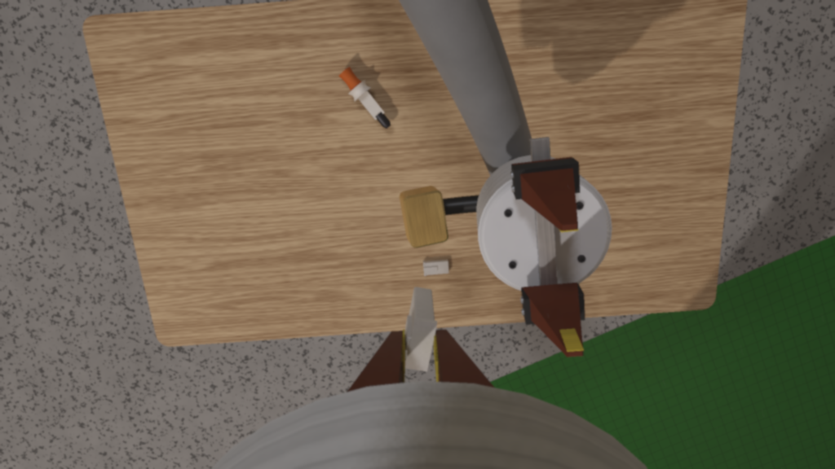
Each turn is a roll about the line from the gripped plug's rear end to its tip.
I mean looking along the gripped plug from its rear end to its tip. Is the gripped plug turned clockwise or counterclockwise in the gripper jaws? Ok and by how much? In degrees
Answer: 12 degrees clockwise
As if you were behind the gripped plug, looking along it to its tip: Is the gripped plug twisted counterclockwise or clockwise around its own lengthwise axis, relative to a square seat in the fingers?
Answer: clockwise
